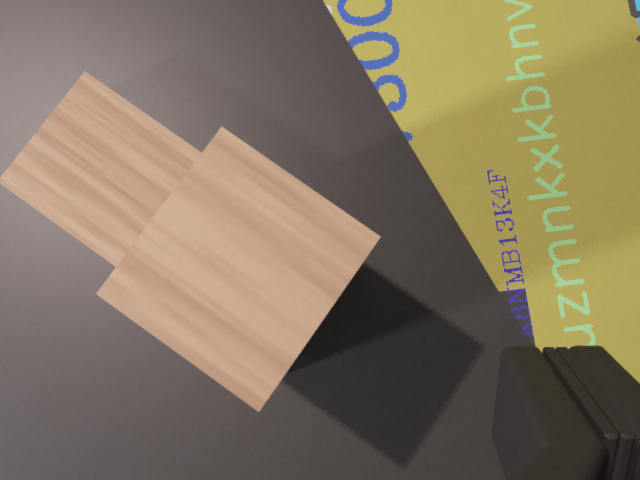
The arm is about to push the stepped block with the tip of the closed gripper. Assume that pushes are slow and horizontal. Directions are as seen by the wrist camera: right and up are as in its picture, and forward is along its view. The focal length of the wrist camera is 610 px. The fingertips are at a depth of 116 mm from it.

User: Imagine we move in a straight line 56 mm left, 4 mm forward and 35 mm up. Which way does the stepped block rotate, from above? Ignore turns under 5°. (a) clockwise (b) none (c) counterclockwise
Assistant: c

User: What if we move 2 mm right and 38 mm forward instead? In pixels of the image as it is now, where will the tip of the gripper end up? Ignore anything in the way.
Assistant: (497, 356)

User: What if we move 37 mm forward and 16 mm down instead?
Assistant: (491, 419)
